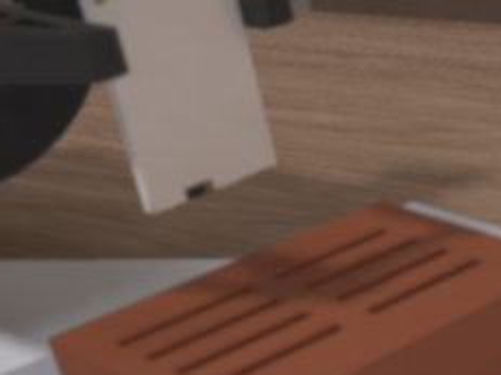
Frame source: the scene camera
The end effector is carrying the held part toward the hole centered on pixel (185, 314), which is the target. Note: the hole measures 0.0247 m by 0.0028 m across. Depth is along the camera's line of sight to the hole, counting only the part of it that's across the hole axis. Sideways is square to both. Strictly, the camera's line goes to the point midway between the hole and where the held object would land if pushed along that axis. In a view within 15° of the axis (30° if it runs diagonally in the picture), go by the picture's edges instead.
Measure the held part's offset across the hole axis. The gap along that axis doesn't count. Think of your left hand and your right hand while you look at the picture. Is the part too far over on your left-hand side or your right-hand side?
It's too far over on the right-hand side.

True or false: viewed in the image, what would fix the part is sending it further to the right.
False

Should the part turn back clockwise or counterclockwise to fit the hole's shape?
clockwise
